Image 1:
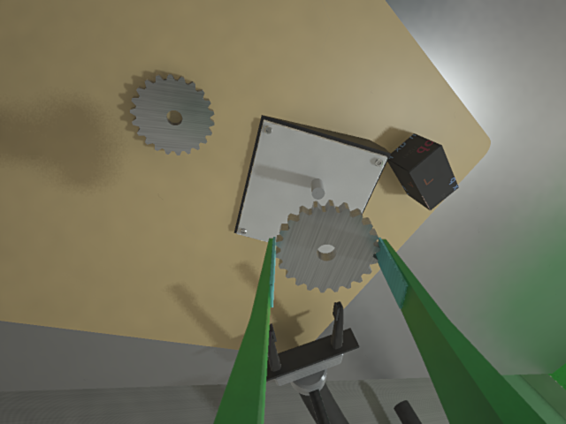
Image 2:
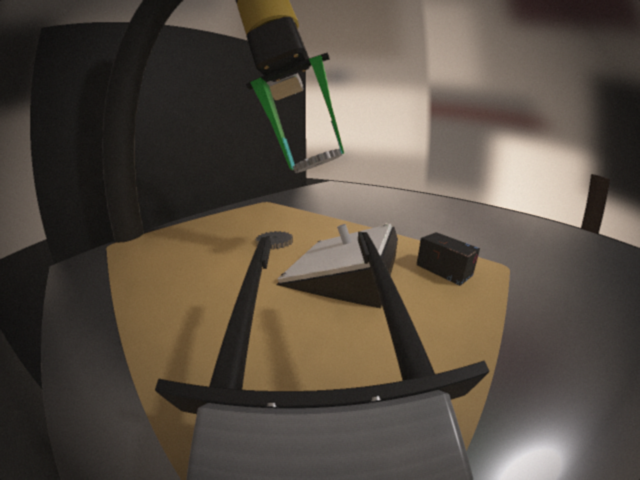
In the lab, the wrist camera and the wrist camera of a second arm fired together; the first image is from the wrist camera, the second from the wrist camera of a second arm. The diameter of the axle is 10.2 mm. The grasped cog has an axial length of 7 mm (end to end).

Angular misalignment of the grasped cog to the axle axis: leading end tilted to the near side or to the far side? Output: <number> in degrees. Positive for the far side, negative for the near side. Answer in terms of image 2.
0
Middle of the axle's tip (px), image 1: [318, 193]
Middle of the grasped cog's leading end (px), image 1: [325, 245]
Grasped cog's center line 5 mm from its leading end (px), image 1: [326, 250]
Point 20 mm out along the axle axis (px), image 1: [319, 204]
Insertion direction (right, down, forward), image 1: [0.06, -0.45, 0.89]
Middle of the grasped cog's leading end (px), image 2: [318, 163]
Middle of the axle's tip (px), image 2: [341, 225]
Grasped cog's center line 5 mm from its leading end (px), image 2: [317, 159]
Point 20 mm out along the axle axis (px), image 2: [335, 208]
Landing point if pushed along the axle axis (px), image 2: [341, 225]
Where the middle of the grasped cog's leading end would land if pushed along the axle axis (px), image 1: [318, 193]

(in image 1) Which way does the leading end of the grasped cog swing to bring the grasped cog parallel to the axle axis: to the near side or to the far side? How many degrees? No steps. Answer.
0°
